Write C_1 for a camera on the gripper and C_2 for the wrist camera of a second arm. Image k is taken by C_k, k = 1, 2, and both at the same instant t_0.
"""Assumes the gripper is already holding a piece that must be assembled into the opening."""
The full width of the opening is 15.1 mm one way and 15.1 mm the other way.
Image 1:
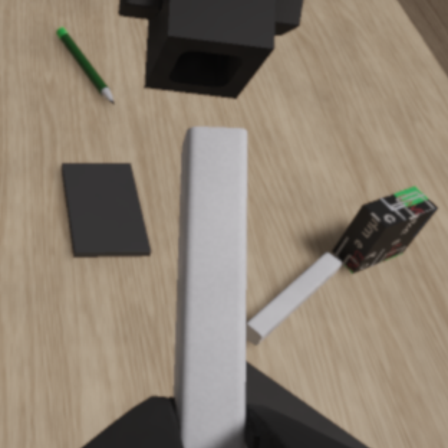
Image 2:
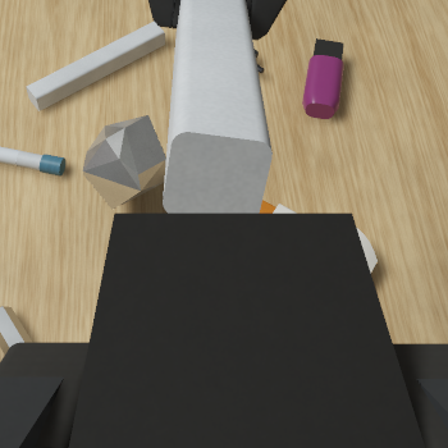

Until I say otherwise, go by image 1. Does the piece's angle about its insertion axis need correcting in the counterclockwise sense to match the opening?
No.
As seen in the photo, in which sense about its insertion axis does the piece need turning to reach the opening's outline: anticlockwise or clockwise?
clockwise
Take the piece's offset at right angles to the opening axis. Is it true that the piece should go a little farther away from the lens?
Yes
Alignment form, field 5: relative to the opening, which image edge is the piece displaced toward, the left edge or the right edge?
Right edge
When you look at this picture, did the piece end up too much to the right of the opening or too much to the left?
right
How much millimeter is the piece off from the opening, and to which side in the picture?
2.4 mm to the right
